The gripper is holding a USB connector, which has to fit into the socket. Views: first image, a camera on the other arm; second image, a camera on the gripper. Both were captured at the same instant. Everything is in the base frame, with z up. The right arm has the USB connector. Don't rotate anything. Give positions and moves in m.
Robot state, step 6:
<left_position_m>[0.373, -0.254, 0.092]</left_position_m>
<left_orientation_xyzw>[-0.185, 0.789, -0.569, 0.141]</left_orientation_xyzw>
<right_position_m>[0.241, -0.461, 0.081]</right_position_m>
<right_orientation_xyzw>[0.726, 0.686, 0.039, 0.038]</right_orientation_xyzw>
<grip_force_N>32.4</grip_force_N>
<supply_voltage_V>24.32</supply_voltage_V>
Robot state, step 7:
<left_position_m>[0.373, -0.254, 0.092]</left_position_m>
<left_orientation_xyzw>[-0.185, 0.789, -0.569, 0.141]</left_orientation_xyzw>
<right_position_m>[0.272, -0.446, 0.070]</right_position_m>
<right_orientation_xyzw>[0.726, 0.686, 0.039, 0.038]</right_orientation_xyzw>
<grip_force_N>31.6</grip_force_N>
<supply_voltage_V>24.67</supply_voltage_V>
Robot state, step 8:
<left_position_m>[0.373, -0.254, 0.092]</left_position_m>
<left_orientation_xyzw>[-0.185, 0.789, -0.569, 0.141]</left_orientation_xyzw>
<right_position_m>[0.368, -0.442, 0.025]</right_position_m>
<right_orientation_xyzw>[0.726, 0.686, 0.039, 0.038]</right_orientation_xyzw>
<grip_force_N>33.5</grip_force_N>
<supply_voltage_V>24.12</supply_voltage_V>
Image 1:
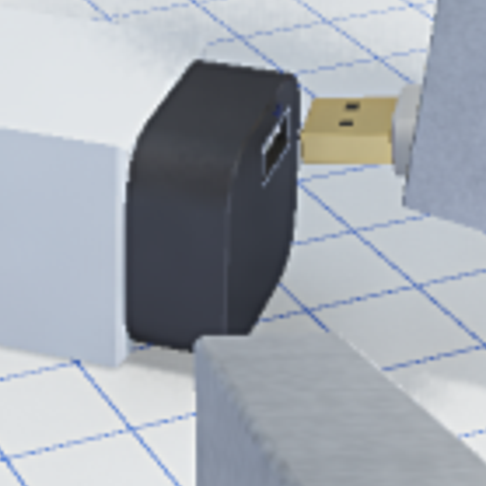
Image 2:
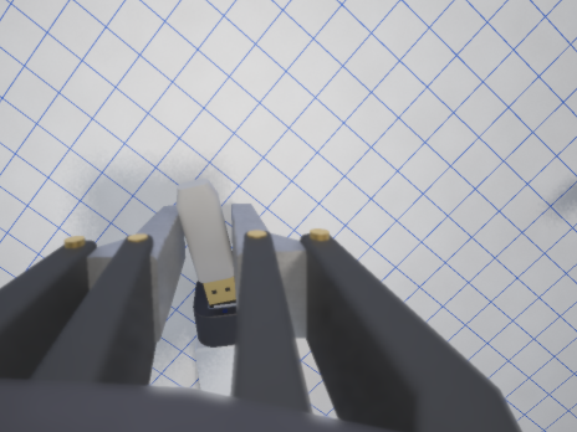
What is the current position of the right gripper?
[0.368, -0.442, 0.025]
